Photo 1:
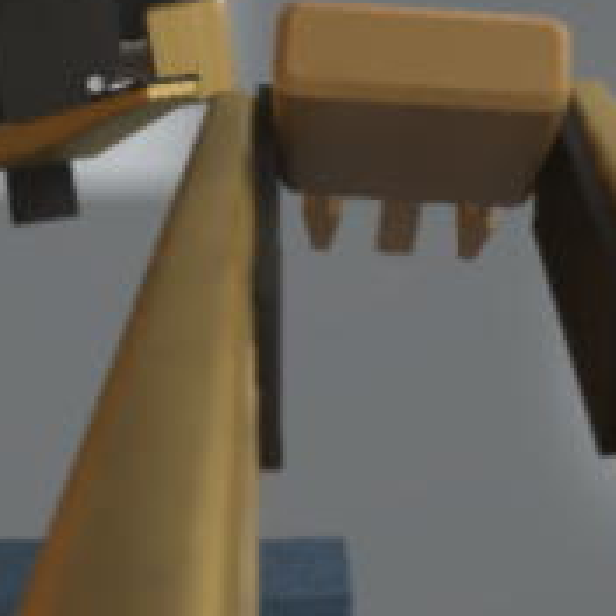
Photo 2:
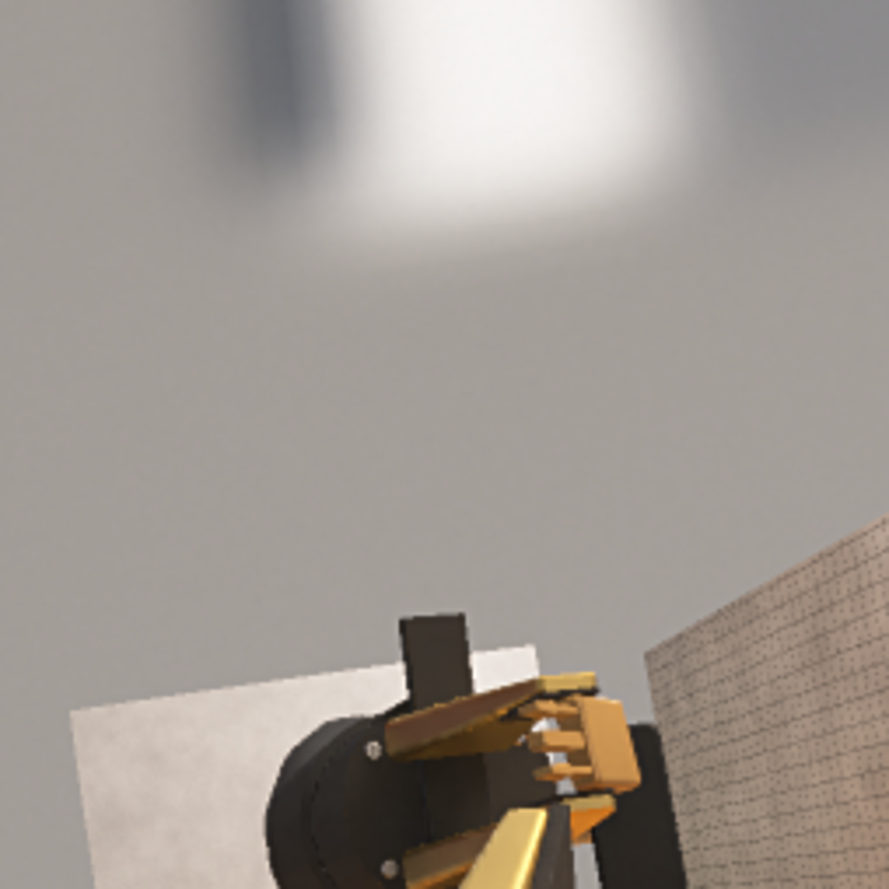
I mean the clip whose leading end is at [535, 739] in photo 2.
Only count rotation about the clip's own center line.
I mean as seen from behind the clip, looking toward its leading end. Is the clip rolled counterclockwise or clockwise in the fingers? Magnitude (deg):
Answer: 5.9° clockwise
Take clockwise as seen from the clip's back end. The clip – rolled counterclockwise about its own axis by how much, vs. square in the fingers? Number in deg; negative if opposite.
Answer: -5.9
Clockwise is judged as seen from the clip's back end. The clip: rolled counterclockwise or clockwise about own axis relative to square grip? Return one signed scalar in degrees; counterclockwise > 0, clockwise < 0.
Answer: -5.9
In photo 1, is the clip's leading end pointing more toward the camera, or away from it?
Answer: Away
